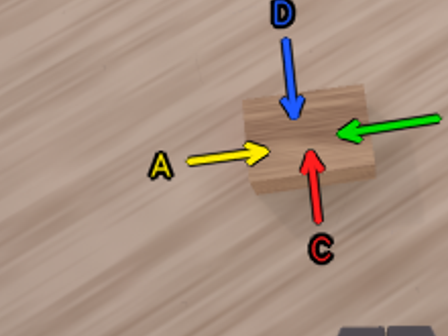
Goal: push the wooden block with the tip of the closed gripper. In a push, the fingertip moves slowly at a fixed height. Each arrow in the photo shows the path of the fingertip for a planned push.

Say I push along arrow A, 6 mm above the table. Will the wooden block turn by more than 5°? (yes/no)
no
